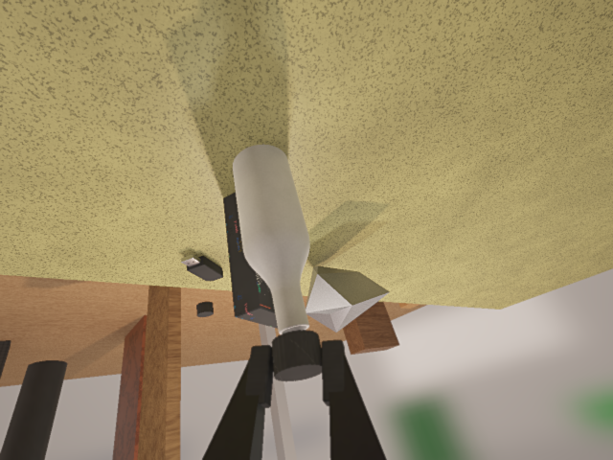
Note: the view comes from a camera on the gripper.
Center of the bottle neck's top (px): [294, 330]
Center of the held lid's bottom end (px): [295, 339]
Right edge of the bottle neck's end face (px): [309, 326]
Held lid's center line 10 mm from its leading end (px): [298, 364]
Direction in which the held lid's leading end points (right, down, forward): [-0.15, -0.74, 0.66]
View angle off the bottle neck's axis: 77.1°
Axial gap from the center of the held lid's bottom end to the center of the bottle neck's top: 6.5 mm
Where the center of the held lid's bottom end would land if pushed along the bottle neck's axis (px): [292, 324]

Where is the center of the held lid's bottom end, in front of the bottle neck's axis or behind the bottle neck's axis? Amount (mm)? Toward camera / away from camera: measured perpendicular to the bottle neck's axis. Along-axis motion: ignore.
In front, 10.8 mm

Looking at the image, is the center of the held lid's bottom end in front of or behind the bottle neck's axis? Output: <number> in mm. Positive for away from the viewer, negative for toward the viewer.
-10.8

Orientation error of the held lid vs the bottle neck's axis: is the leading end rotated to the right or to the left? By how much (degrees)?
Right, 4.1°

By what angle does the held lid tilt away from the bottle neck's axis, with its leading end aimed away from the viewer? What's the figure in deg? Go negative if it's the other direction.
9.5

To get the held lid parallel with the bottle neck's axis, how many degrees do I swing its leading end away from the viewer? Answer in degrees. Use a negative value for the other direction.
-9.5
